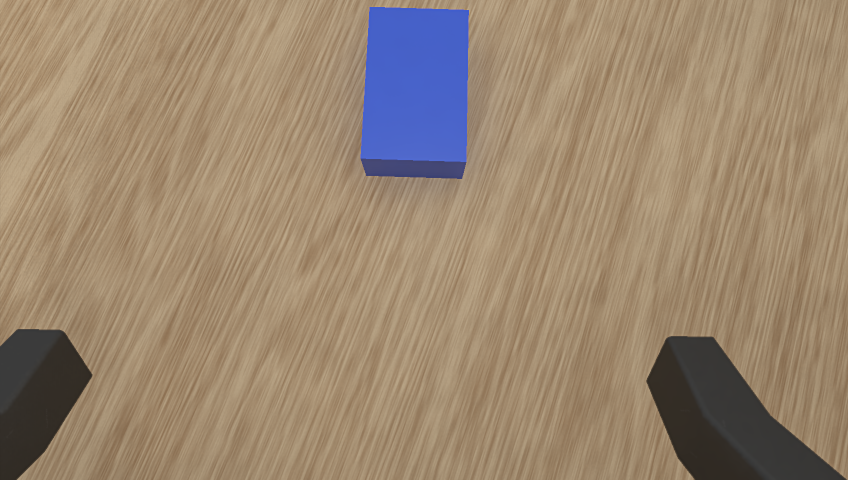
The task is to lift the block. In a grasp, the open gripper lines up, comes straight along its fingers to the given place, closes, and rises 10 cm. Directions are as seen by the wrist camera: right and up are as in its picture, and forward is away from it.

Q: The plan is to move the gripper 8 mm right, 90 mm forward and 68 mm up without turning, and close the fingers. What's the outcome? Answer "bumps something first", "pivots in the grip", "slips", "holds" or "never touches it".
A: never touches it
